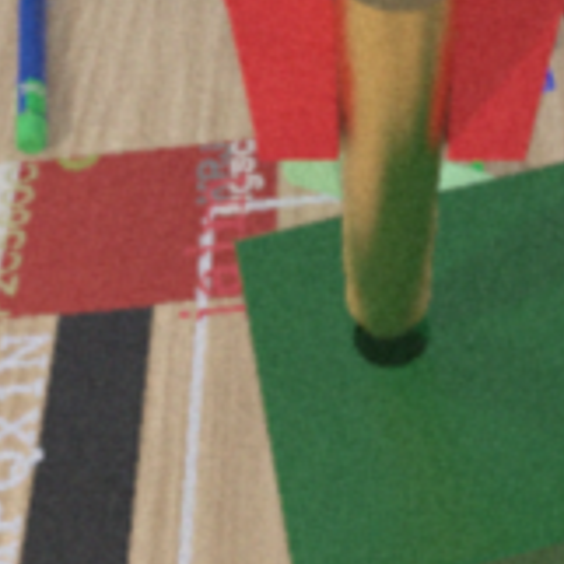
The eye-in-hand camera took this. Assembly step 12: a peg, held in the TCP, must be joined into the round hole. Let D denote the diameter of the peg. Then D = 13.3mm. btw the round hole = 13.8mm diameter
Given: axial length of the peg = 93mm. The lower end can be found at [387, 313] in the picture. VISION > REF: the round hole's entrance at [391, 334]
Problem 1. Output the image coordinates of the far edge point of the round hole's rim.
[385, 302]

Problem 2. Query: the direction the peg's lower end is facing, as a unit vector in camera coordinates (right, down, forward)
[-0.02, 0.46, 0.89]

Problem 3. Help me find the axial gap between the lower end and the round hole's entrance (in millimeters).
7.6

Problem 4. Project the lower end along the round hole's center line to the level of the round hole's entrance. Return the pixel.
[391, 337]

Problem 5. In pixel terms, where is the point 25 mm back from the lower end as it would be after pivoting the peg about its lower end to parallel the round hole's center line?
[369, 223]

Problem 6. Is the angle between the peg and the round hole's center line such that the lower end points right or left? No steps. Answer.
Left

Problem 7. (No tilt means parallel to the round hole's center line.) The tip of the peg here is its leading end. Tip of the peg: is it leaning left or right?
Left.

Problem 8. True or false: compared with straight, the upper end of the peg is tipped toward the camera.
True

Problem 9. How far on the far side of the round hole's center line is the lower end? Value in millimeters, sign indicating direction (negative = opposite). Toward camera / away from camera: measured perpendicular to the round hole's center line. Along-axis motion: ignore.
-0.7
